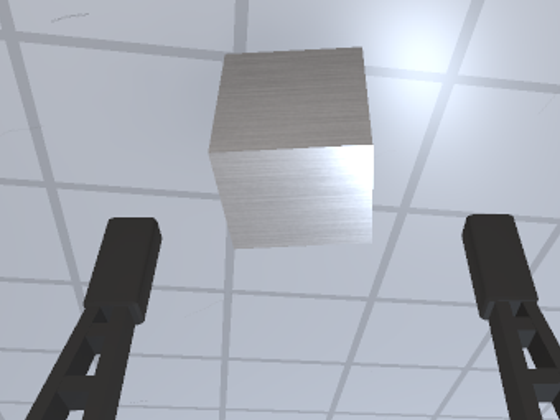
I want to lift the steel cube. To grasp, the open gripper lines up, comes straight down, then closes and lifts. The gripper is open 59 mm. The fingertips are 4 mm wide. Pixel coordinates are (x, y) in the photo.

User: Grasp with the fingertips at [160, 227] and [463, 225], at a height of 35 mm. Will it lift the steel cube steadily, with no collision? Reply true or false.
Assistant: false
